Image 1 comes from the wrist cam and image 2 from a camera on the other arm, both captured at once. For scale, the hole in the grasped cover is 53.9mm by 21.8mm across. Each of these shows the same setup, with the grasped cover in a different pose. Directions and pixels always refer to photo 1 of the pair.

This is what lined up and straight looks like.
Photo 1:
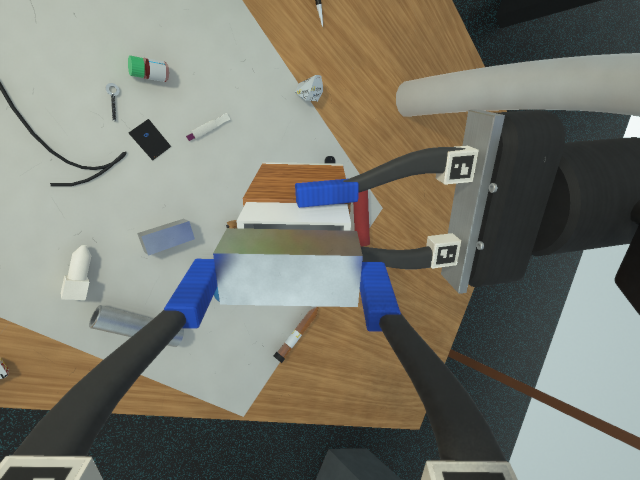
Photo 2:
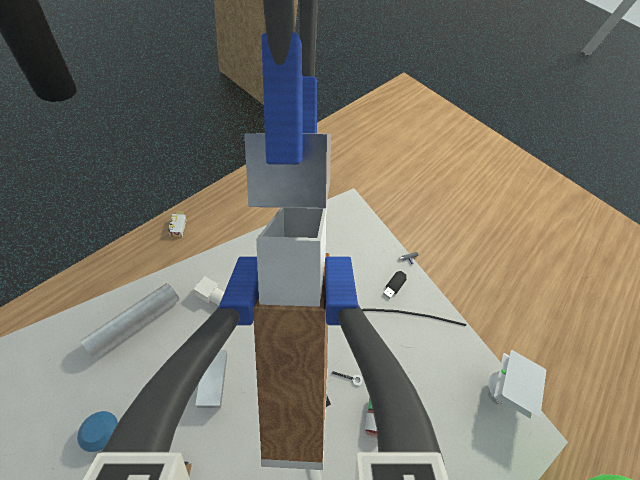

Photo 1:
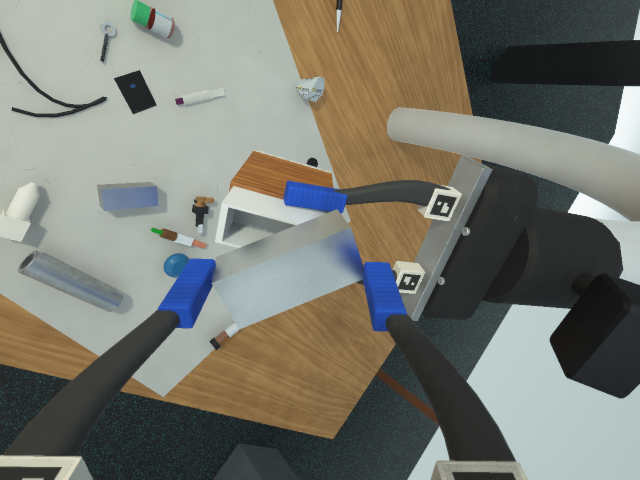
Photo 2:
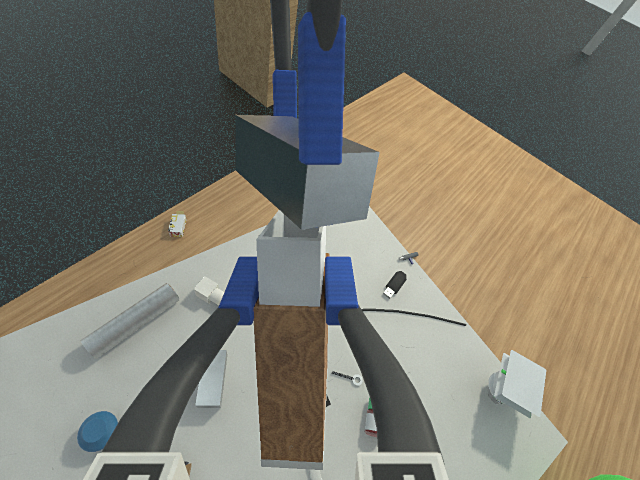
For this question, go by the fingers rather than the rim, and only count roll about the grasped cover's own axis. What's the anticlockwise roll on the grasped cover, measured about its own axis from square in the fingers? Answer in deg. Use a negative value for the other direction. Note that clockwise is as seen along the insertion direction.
20
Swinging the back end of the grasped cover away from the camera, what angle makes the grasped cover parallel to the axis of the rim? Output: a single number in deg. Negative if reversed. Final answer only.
6
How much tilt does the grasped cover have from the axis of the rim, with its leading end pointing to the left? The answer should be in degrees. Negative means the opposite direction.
10
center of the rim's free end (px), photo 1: (273, 237)
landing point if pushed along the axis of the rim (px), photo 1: (289, 242)
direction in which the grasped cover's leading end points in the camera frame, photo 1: [-0.20, -0.40, 0.89]
